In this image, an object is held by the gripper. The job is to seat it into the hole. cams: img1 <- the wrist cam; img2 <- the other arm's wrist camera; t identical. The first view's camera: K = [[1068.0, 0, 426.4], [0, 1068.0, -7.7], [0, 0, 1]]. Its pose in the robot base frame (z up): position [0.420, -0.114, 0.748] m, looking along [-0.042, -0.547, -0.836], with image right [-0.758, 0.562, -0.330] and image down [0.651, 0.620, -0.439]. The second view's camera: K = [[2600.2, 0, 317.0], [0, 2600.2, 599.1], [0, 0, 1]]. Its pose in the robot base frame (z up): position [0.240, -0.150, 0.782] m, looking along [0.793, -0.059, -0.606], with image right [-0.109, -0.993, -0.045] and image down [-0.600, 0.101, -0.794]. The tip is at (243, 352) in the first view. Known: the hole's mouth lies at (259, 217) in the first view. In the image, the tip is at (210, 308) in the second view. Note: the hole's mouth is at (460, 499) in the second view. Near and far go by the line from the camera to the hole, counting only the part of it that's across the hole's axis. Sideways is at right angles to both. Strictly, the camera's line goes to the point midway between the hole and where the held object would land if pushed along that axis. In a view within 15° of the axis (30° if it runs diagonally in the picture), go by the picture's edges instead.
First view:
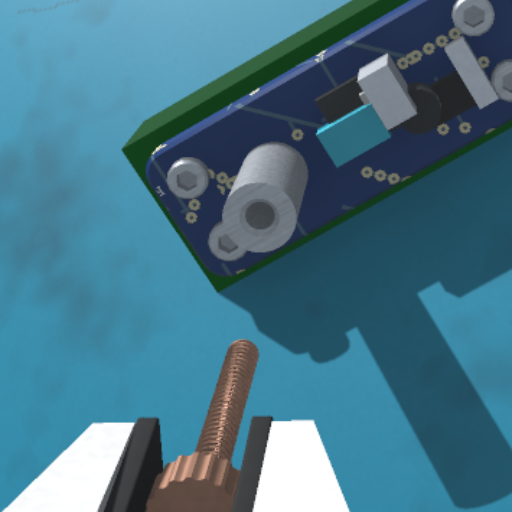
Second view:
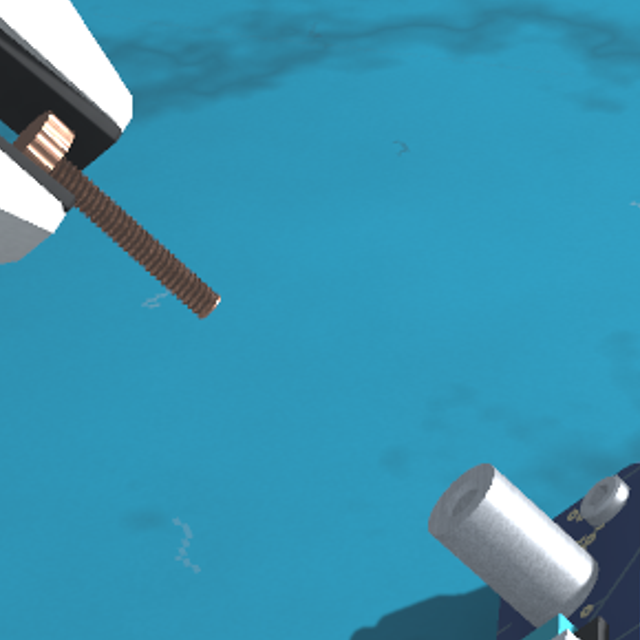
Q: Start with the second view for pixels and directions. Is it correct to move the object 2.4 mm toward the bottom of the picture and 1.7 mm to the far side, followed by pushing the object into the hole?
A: Not yet. That move goes the wrong way. Shift the object 2.4 mm toward the top of the picture and 1.7 mm to the far side. Then push it straight in.
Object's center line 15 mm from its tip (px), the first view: (214, 451)
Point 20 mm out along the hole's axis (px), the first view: (233, 292)
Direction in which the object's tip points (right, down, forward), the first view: [-0.02, -0.18, 0.98]
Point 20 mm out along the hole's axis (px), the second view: (318, 370)
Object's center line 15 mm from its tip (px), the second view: (92, 202)
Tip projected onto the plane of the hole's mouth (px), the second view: (449, 522)
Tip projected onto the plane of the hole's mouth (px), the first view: (283, 215)
